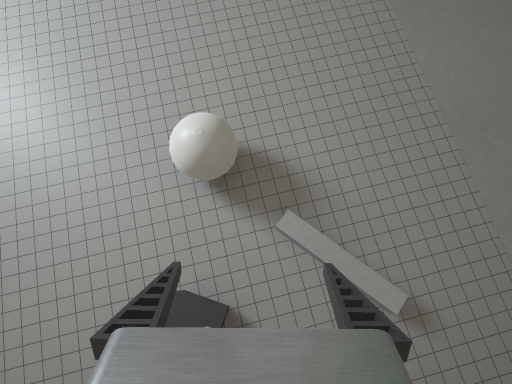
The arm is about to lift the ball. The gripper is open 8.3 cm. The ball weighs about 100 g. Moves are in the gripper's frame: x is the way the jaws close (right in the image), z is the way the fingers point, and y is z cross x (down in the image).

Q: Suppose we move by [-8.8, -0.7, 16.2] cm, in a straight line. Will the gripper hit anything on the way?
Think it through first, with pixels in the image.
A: Path of the gripper's tip: [252, 267] to [168, 164]
Height above the table: 14.5 cm to 2.5 cm
After 16.0 cm, a finger hits the ball at [218, 169].
Answer: Yes
